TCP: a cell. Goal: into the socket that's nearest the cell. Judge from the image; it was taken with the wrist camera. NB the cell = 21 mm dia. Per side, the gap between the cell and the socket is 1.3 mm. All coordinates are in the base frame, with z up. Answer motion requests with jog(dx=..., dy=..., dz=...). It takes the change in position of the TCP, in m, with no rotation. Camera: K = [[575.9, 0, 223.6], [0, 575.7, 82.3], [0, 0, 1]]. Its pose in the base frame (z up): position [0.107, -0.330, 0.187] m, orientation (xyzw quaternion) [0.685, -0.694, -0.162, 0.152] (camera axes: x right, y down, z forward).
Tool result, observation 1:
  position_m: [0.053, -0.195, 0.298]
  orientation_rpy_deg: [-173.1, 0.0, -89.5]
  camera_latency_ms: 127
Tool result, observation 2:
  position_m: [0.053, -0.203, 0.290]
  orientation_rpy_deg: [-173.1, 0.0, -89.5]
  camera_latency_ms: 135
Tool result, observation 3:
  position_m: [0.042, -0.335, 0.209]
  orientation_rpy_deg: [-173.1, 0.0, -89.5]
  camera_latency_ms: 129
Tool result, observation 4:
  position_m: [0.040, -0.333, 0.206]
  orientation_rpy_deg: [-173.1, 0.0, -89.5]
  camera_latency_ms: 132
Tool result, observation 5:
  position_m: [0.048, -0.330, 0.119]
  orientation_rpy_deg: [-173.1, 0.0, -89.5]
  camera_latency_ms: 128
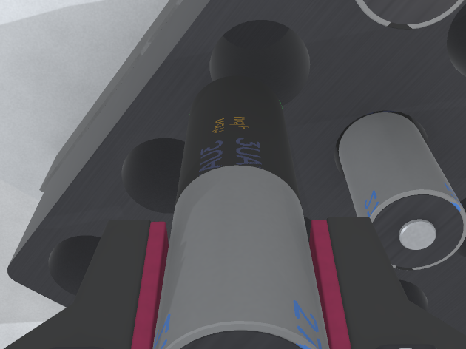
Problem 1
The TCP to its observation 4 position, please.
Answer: jog(dx=-0.008, dy=-0.003, dz=0.087)
